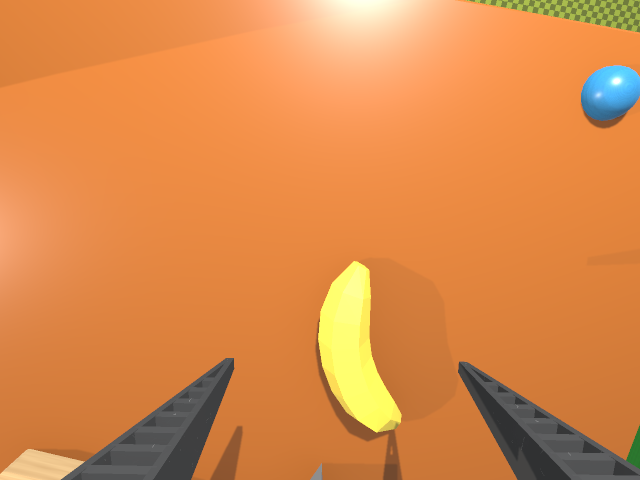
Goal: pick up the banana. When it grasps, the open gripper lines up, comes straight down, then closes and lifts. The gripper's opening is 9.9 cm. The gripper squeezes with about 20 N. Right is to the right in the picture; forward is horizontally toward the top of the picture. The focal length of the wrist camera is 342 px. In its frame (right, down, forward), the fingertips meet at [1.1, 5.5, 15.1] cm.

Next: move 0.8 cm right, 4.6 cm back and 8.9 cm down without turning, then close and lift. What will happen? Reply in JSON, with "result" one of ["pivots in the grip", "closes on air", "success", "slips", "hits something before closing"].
{"result": "success"}

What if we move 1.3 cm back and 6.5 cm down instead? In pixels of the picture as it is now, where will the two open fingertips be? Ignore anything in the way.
[261, 327] and [417, 329]

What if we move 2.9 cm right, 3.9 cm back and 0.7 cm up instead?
[298, 454] and [524, 458]

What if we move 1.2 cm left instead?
[207, 363] and [430, 366]
